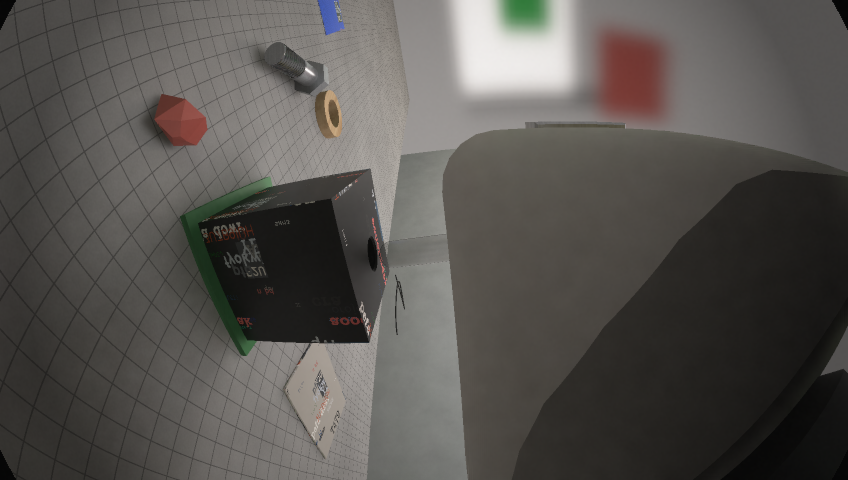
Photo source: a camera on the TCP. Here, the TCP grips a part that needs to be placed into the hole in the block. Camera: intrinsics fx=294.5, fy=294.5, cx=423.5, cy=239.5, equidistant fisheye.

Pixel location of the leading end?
(379, 255)
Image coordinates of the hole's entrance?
(372, 253)
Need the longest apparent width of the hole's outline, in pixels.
32 px
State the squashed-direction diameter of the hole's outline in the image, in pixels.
8 px
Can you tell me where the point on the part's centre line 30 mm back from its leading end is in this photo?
(441, 248)
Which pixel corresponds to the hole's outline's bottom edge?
(374, 269)
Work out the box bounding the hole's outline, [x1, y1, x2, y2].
[368, 237, 376, 269]
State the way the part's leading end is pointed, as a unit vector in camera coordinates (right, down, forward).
[-0.99, 0.13, 0.05]
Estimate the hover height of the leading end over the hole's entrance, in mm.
1.3 mm
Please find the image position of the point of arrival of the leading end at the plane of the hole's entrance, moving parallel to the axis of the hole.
(377, 256)
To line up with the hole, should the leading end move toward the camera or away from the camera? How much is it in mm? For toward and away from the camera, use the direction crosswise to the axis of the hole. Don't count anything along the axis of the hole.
toward, 7.6 mm
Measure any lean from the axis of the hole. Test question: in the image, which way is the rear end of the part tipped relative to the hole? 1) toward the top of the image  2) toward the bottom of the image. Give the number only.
1
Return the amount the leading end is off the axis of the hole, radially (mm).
7.7 mm
